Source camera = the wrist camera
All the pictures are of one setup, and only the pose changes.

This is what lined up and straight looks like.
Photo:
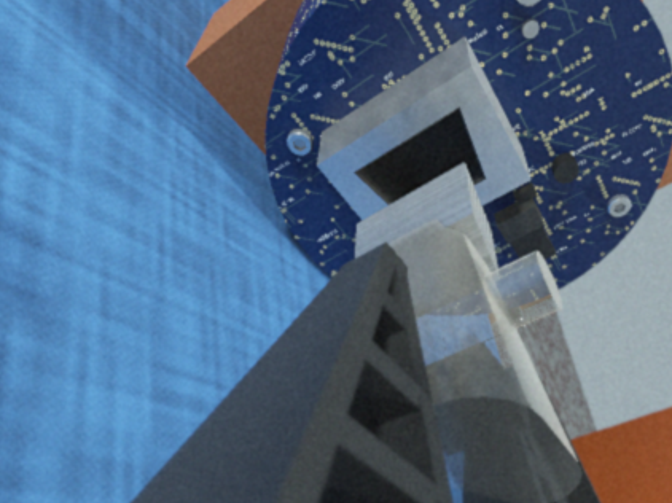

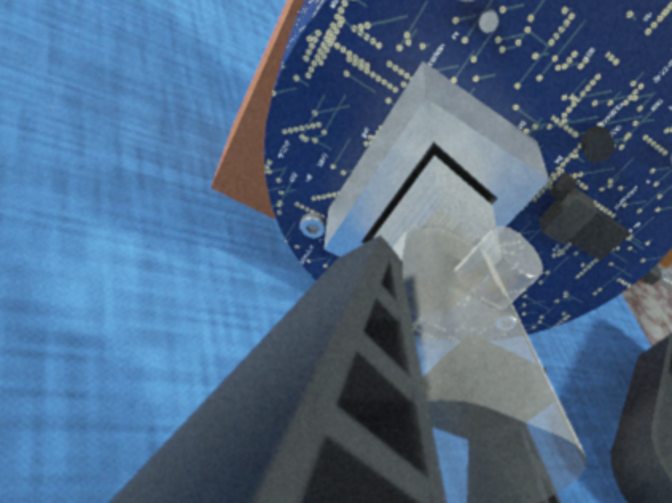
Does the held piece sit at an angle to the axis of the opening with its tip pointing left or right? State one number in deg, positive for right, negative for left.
0

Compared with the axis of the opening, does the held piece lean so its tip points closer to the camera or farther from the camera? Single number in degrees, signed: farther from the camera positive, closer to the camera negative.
0

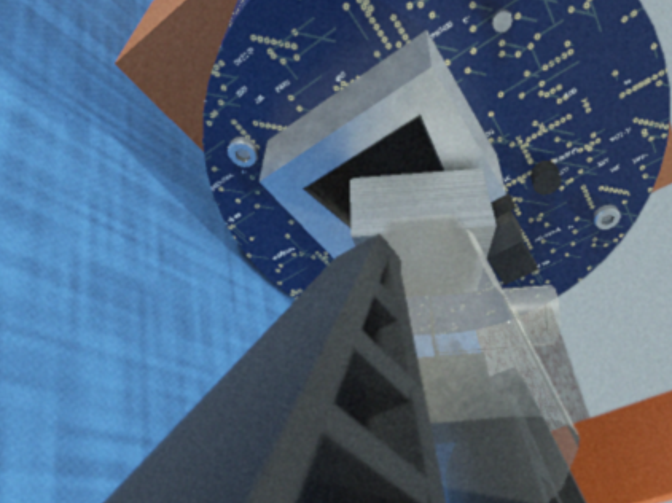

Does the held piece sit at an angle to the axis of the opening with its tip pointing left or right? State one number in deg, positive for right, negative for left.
-2

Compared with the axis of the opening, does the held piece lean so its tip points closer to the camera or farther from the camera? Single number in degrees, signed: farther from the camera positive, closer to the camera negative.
-2
